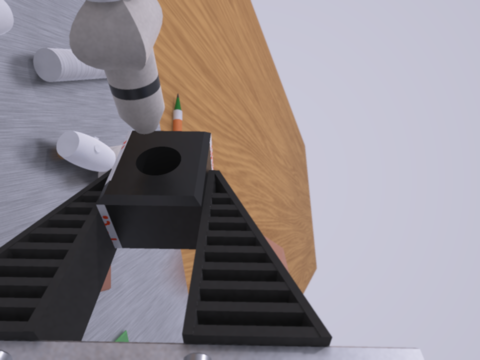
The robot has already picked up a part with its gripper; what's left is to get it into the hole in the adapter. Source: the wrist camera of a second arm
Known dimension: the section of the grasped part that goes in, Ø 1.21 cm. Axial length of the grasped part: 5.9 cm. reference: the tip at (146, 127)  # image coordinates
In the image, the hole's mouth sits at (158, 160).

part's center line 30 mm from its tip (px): (116, 14)
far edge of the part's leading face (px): (145, 120)
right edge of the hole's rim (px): (180, 155)
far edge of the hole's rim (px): (155, 147)
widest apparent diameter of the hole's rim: 46 px
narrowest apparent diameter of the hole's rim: 28 px
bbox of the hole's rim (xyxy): [135, 146, 181, 175]
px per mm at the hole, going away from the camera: 2.2
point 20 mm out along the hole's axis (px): (145, 97)
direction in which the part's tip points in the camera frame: [0.01, 0.69, 0.73]
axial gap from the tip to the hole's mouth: 8.4 mm
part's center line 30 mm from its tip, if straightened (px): (120, 11)
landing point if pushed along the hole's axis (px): (151, 150)
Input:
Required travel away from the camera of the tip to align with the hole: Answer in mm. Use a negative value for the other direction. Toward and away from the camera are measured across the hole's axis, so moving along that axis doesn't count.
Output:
-4.9
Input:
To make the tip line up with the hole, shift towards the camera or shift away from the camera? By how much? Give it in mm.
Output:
towards, 4.9 mm
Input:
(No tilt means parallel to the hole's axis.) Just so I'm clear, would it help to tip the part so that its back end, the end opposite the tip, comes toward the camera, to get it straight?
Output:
No
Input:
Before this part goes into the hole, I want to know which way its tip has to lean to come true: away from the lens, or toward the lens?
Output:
Toward the lens
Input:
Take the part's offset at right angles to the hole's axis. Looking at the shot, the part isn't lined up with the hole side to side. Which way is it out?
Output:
Left
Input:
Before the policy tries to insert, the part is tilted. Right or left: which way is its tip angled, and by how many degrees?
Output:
Right, 2 degrees
